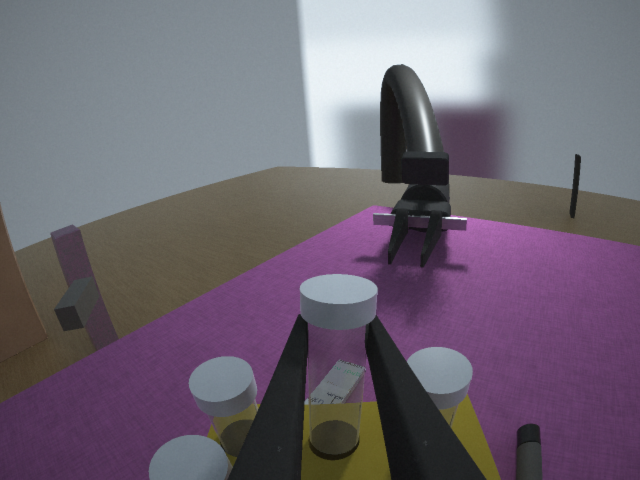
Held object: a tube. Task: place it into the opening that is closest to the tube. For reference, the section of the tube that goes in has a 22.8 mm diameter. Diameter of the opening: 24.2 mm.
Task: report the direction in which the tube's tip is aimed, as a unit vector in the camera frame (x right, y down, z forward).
[0.00, 0.97, 0.24]
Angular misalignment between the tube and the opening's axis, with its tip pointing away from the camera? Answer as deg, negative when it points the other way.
-6.5
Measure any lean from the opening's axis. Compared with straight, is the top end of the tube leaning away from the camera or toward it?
Away
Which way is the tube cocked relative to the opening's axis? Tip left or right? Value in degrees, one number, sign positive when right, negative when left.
-4.8
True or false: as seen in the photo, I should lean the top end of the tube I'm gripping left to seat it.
True
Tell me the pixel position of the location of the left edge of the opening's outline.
(308, 441)
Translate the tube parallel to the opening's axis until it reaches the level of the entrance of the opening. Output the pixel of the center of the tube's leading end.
(334, 439)
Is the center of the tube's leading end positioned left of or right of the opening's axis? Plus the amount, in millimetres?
0 mm
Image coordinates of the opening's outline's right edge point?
(359, 436)
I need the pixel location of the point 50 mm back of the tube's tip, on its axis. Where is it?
(337, 352)
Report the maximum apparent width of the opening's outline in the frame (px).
51 px
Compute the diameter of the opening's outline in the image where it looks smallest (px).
40 px
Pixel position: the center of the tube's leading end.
(334, 437)
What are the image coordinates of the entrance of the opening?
(333, 439)
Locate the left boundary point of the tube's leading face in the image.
(312, 438)
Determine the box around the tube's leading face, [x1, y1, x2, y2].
[312, 422, 355, 453]
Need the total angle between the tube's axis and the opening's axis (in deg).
8.1°
